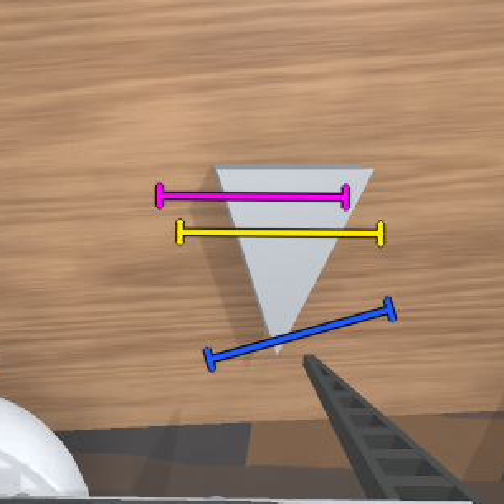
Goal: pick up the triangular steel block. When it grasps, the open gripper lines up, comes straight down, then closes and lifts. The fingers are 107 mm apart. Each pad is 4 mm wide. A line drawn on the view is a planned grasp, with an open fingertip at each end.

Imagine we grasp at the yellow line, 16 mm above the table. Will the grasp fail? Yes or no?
No
